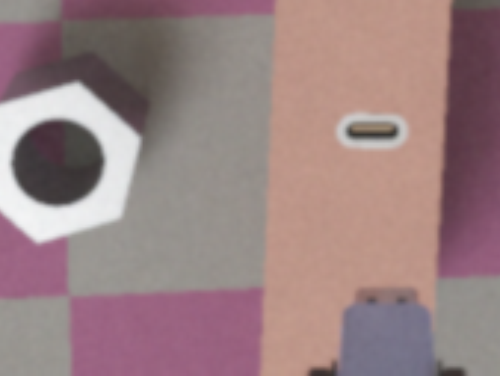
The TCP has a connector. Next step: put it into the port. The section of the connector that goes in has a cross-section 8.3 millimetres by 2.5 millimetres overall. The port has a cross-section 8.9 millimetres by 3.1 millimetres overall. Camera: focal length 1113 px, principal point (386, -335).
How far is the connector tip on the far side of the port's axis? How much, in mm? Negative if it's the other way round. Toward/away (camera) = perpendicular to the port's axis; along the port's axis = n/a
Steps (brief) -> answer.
Tip at (386, 295), port at (372, 130)
Gap along the axis ≈ 35.8 mm
Pushed straight in, it lands at (370, 151)
Its miss has a component of 20.1 px away from the camera
Scale that way ≈ 5.96 px/mm
Offset = 20.1 / 5.96 = 3.4 mm
Answer: 3.4
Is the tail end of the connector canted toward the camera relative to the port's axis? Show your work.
If it were straight, the connector would be seen about 35° from end-on
It's seen about 30° from end-on
Its tail end leans 35 - 30 = 5° toward the camera, so its tip points away from the camera
Answer: yes
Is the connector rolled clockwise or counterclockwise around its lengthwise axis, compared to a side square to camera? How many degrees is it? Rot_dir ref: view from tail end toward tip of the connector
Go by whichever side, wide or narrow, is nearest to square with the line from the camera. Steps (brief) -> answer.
Across its tip, its midline runs from (354, 295) to (418, 295)
Square to the camera, that would run from (354, 295) to (418, 295)
So it's rolled about 0°
Answer: 0°
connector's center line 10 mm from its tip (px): (386, 342)
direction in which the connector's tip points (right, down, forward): [0.00, 0.00, 1.00]
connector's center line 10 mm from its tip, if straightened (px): (392, 349)
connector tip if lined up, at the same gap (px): (388, 270)
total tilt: 6°
